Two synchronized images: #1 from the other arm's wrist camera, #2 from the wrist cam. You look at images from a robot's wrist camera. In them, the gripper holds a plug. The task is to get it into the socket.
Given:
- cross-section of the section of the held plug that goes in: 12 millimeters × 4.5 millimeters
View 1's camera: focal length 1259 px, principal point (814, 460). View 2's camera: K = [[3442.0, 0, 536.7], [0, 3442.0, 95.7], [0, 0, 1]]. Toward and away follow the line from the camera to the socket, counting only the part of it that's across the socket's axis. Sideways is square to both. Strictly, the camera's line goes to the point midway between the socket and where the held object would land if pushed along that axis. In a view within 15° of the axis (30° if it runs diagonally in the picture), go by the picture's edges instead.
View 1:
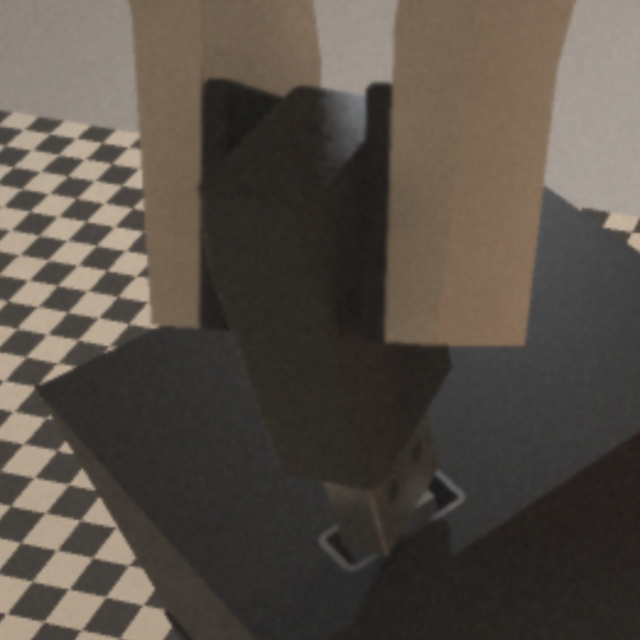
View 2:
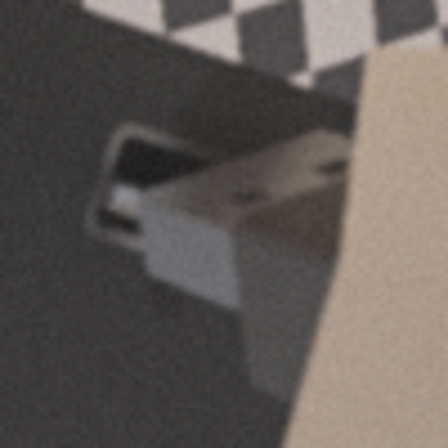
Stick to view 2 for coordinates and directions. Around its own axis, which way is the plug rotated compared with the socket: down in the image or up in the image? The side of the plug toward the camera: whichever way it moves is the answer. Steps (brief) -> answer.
Across its tip, its midline runs from (229, 160) to (240, 240)
Matched to the socket, that would run from (249, 159) to (221, 241)
So it's rolled about 32° down in the image
Answer: down
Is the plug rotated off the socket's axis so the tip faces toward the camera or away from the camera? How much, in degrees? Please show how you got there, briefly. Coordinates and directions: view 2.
If it were straight, the plug would be seen about 40° from end-on
It's seen about 37° from end-on
Its tail end leans 40 - 37 = 3° toward the camera, so its tip points away from the camera
Answer: 3° away
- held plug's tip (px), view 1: (392, 506)
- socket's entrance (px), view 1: (393, 518)
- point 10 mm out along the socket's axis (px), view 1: (370, 450)
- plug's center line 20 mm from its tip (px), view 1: (353, 352)
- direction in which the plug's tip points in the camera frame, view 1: [-0.07, 0.68, 0.73]
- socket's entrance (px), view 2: (197, 206)
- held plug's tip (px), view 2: (235, 200)
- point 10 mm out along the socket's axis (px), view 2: (313, 252)
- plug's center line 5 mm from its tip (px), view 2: (290, 221)
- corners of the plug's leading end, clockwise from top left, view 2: (133, 194), (322, 127), (332, 206), (145, 275)
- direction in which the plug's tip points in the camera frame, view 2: [-0.63, -0.19, 0.75]
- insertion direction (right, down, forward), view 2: [-0.66, -0.21, 0.72]
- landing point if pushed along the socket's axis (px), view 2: (204, 188)
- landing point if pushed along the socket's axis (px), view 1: (398, 524)
